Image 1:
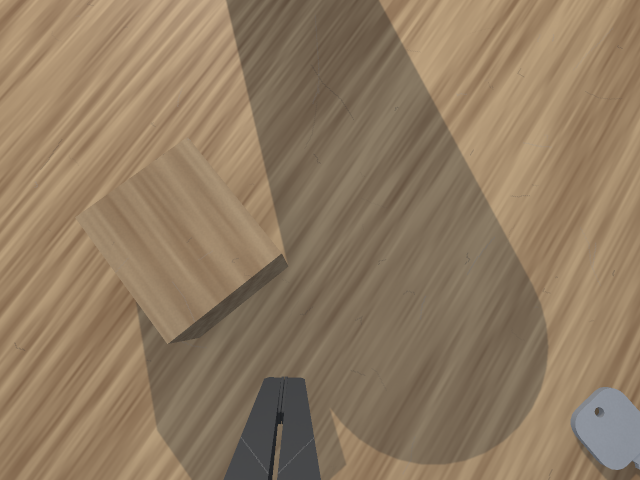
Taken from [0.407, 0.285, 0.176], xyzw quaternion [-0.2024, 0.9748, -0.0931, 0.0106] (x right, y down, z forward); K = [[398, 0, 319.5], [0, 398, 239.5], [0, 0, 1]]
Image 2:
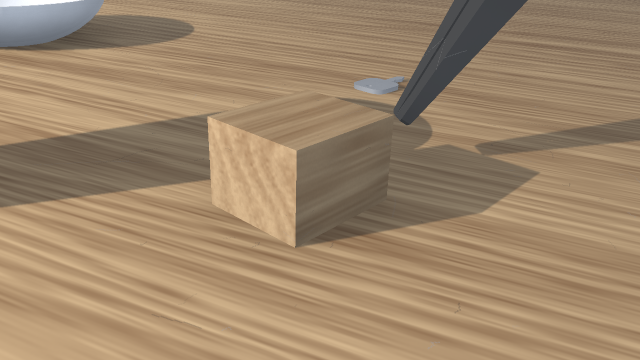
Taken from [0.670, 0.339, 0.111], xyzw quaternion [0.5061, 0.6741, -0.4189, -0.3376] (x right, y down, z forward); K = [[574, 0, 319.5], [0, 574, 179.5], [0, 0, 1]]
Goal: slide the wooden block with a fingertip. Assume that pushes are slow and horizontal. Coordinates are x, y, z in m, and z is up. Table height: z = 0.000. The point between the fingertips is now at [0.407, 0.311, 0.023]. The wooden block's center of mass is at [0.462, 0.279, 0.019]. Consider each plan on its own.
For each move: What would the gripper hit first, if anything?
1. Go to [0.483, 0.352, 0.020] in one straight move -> Nothing
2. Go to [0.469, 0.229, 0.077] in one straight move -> Nothing
